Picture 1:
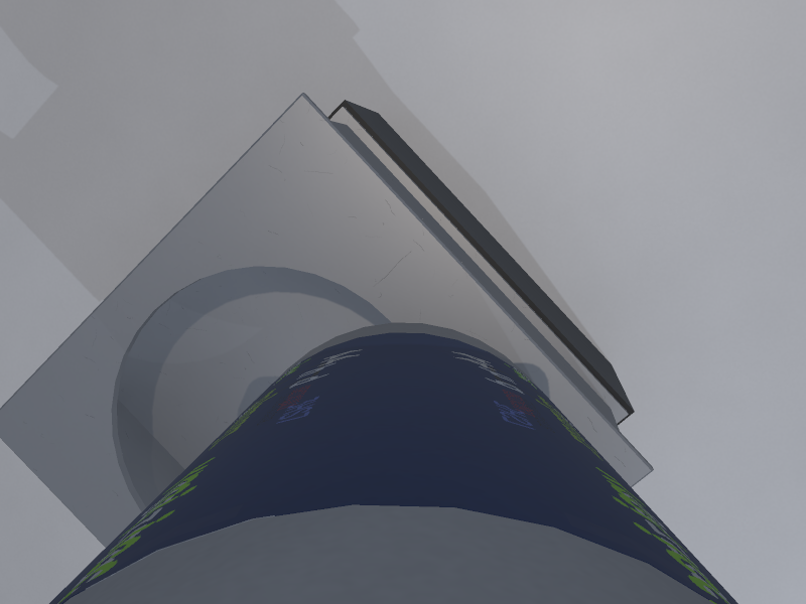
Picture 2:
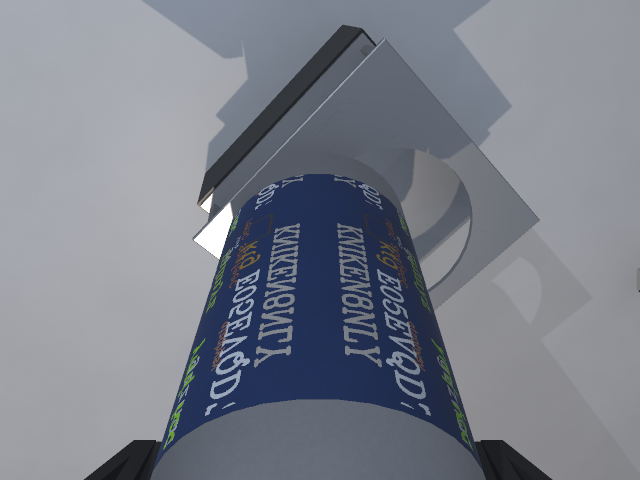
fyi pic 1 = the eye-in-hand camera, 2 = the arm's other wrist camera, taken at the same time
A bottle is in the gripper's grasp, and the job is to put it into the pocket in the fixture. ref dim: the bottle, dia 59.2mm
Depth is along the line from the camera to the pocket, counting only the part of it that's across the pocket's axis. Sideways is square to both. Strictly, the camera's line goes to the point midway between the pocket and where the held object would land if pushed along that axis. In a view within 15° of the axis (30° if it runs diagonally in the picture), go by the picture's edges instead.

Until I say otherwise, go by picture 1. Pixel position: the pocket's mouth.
[271, 434]
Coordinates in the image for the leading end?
[404, 484]
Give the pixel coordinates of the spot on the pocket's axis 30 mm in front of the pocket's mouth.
[211, 499]
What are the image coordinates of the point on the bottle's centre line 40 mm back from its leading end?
[402, 578]
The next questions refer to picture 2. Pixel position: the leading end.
[319, 230]
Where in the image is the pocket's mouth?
[388, 233]
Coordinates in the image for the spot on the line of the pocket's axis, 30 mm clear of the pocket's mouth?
[412, 272]
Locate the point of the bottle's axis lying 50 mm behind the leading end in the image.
[318, 326]
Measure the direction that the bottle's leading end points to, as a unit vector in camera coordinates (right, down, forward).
[0.00, -0.52, 0.85]
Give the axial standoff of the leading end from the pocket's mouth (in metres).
0.0060 m
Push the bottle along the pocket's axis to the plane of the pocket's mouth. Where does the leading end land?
[316, 223]
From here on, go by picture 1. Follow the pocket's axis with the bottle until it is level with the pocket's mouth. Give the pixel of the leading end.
[408, 472]
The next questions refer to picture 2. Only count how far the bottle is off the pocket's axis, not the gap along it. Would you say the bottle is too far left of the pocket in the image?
Yes
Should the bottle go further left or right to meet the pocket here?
right
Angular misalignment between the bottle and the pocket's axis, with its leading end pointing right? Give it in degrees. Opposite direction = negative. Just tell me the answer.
+9
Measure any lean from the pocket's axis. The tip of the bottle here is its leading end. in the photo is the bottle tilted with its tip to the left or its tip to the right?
right
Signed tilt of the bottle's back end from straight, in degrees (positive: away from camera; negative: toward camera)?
+2°
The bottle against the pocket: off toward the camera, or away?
toward the camera
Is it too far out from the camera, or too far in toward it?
Too far in toward the camera, 16.0 mm.
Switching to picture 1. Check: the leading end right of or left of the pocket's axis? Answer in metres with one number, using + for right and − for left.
+0.0258
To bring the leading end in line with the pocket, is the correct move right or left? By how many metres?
Left, 0.0258 m
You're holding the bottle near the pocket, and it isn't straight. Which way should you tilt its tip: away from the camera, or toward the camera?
toward
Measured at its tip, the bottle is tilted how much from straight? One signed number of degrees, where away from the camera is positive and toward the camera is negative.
+9°
